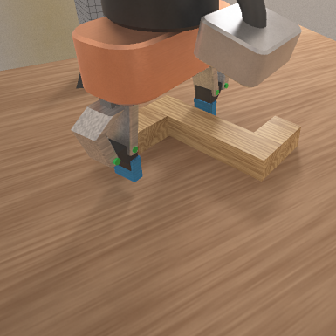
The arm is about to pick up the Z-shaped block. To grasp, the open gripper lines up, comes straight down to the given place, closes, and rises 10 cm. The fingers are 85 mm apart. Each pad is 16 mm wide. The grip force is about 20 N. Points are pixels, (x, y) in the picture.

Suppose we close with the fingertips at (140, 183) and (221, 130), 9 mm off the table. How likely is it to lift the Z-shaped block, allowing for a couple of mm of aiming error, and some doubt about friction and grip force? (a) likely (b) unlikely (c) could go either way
c
